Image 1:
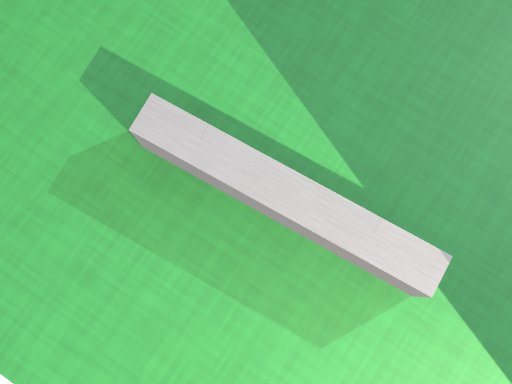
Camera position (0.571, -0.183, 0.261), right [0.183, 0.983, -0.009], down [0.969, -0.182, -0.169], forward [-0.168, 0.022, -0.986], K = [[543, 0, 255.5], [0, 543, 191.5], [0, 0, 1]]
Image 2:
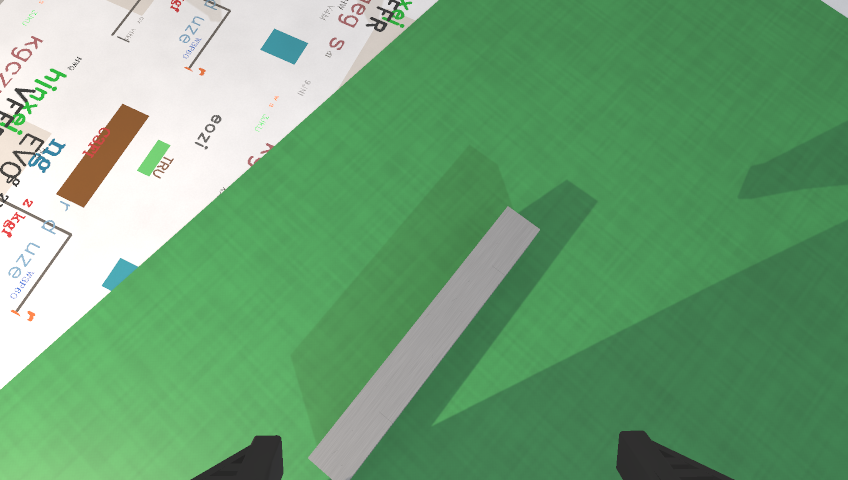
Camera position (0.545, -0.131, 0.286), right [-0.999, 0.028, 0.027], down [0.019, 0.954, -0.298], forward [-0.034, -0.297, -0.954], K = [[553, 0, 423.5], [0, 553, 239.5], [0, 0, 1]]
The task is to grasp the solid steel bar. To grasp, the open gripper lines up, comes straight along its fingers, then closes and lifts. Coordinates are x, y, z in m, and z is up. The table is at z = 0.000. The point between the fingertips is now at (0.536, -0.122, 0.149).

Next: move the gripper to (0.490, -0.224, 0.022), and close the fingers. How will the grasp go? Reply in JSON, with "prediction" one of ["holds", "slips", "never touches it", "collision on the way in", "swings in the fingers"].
{"prediction": "slips"}

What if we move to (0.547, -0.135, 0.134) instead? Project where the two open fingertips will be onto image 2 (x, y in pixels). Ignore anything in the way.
(253, 399) and (548, 395)
